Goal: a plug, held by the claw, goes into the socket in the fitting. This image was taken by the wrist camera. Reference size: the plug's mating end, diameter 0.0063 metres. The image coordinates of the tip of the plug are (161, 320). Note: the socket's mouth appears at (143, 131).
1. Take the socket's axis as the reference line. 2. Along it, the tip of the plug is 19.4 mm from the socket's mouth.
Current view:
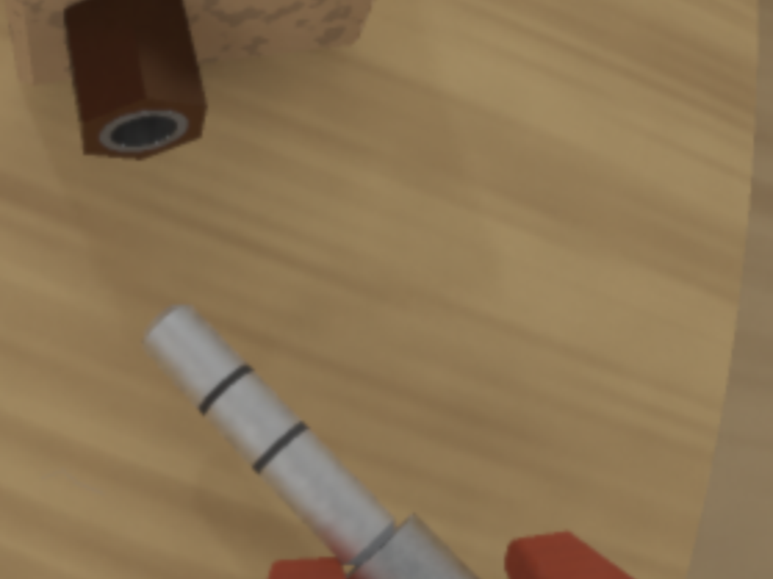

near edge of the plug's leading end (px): (159, 313)
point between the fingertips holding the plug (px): (424, 561)
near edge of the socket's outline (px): (141, 116)
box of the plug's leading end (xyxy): [143, 304, 178, 336]
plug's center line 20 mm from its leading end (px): (302, 471)
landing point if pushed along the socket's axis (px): (129, 141)
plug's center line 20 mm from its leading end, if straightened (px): (197, 524)
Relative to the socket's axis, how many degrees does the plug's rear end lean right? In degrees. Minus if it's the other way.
31
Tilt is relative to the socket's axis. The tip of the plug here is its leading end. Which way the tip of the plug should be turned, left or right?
It should be turned to the right.
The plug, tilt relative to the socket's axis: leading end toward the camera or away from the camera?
away
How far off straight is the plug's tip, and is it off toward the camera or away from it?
5°, away from the camera
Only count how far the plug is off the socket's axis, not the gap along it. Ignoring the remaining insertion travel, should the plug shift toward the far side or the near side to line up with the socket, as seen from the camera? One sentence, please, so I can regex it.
It should shift toward the near side.
